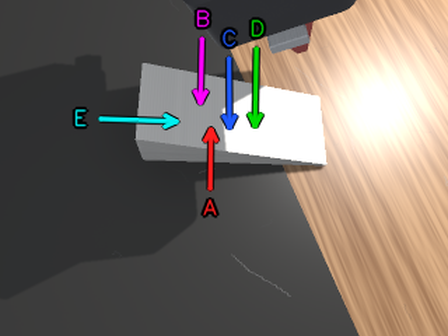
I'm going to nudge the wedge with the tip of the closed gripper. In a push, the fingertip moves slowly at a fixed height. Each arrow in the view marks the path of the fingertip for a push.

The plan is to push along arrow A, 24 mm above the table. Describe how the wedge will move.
It slides along with almost no turn.
